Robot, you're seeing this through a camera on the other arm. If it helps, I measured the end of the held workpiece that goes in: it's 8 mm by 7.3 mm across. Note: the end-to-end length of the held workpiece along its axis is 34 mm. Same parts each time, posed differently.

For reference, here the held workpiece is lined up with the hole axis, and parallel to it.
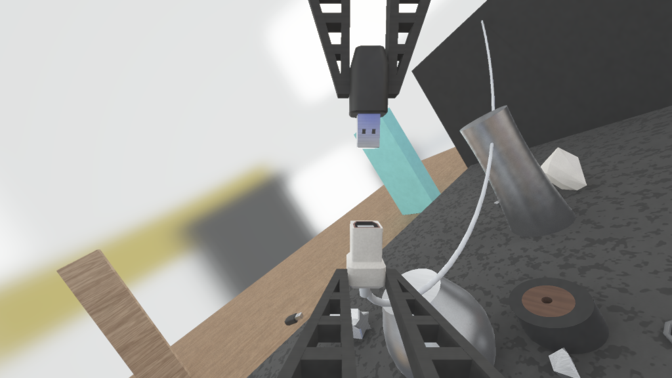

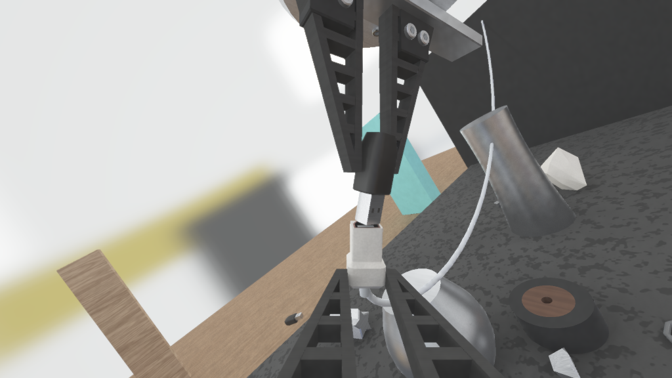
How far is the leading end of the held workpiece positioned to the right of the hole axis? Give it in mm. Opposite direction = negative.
0.2
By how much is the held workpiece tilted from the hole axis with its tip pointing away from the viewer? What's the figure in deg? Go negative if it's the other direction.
-1
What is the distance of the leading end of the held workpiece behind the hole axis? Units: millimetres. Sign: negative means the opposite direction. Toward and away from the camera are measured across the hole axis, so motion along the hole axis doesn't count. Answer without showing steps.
0.2
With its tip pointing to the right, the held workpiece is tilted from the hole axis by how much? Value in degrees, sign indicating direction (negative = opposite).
-8
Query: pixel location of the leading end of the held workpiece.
(366, 222)
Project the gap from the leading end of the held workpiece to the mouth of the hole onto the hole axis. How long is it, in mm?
0.9 mm
